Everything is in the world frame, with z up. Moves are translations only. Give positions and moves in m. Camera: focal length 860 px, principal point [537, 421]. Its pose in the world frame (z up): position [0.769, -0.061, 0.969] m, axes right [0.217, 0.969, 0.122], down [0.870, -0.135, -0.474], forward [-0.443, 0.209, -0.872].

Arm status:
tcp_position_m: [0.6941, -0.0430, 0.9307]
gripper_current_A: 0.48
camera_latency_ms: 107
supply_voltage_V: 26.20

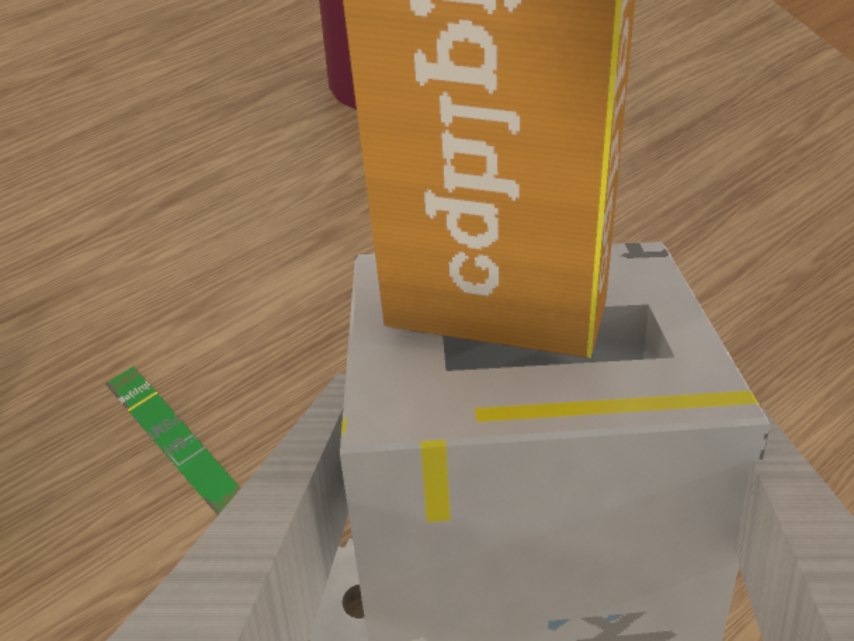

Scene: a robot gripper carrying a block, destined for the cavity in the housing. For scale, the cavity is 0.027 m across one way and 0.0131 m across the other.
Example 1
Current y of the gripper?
-0.0430
